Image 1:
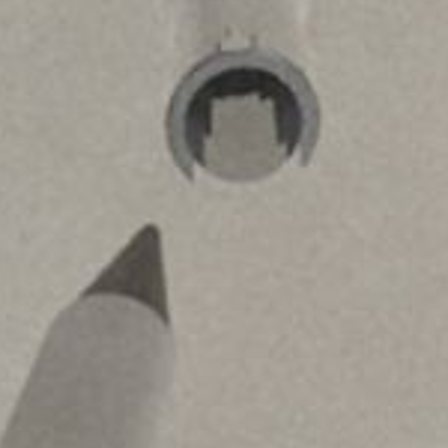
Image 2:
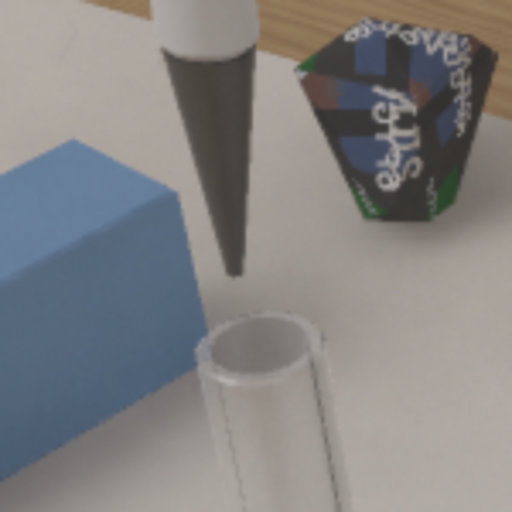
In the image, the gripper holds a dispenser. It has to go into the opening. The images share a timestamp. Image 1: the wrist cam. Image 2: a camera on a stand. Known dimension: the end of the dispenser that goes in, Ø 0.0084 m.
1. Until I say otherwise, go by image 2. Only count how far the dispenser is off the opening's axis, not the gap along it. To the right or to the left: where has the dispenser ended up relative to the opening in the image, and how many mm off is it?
To the left, 0.9 mm

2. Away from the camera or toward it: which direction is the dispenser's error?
Away from the camera.

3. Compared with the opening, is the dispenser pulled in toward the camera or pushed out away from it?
Pushed out

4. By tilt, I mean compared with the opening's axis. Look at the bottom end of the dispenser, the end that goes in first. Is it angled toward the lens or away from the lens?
toward

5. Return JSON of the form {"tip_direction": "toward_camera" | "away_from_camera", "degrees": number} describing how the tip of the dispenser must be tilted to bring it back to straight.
{"tip_direction": "away_from_camera", "degrees": 3.0}

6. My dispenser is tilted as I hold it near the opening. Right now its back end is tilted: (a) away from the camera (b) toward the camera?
a

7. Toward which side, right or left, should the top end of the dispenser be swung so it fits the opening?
left

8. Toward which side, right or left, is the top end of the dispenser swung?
right
